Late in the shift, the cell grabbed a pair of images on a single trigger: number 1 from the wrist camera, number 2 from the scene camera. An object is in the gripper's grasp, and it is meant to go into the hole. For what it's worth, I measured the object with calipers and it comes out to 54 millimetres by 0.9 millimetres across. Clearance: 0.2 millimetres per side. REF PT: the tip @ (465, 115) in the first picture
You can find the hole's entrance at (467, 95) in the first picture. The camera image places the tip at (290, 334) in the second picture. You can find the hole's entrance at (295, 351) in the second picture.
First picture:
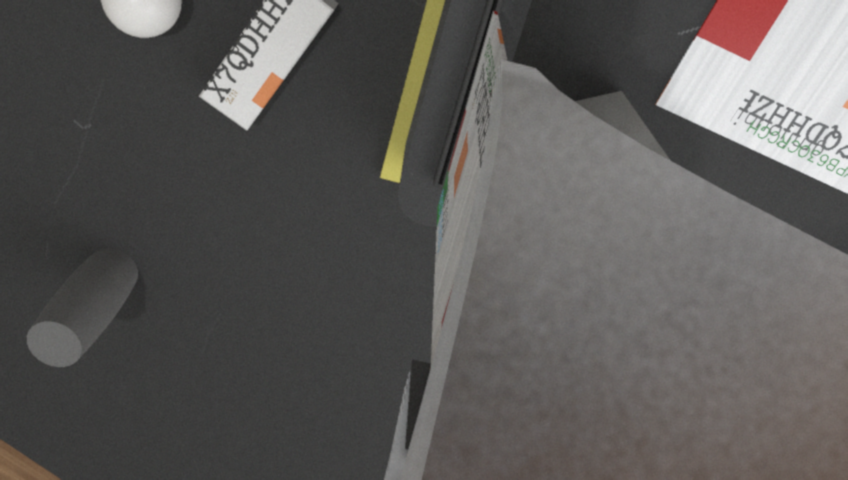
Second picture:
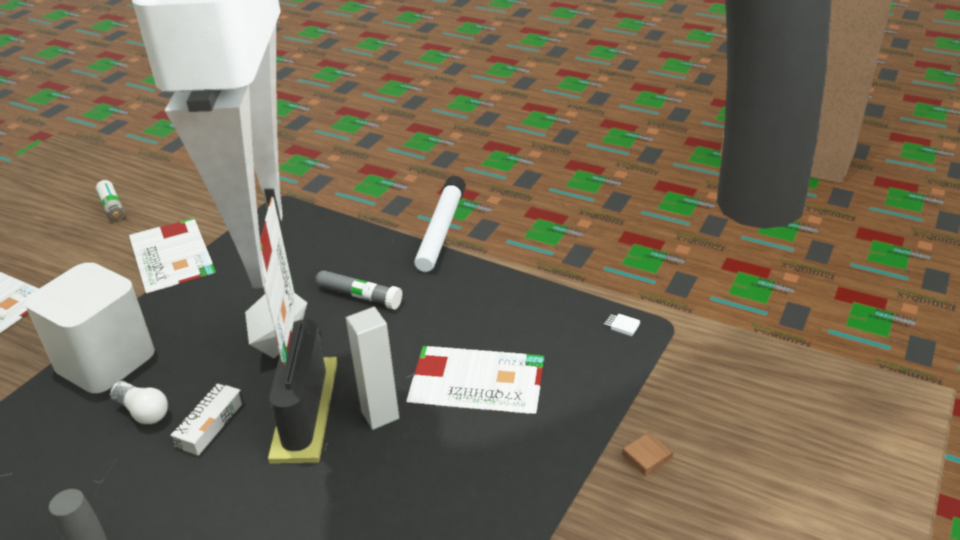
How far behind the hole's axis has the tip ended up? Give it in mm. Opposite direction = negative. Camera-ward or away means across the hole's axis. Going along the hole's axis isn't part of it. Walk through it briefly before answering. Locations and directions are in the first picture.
The first picture: tip at (465, 115), hole at (467, 95)
The second picture: tip at (290, 334), hole at (295, 351)
Let g be the gap along the axis, d the offset away from the first picture's camera, and s the offset to the right in the first picture
s ≈ -0.8 mm
In the first picture it looks 5.0 mm out along the axis: 0.28 g + 0.96 d + 0.01 s = 5.0
In the second picture it looks 10.6 mm out along the axis: 0.75 g - 0.66 d + 0.03 s = 10.6
Solving: g = 14.9 mm, d = 0.9 mm
=> 0.9
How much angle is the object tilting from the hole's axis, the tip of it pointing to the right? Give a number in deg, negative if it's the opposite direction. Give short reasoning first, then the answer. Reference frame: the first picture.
Tip at (465, 115)
50 mm back along its center line: (468, 201)
If it were straight, that would be at (470, 191)
The difference has a component of 2.2 px to the left
At about 5.04 px/mm, that's 2.2 / 5.04 = 0.4 mm
Its rear end leans asin(0.4 / 50) = 0° that way
=> 0
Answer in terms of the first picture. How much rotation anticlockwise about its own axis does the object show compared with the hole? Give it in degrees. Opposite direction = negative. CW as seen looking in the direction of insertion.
1
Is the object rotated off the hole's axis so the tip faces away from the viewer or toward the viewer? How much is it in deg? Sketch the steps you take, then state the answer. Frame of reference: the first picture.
Tip at (465, 115)
50 mm back along its center line: (468, 201)
If it were straight, that would be at (470, 191)
The difference has a component of 9.1 px away from the viewer
At about 4.62 px/mm, that's 9.1 / 4.62 = 2.0 mm
Its rear end leans asin(2.0 / 50) = 2° that way, so its tip points toward the viewer
=> toward, 2°
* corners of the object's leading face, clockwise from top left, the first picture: (491, 16), (495, 17), (442, 203), (438, 202)
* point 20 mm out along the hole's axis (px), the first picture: (468, 117)
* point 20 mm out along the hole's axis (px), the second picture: (289, 327)
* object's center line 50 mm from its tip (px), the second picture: (276, 273)
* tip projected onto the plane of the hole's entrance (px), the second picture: (294, 352)
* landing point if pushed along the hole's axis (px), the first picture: (464, 98)
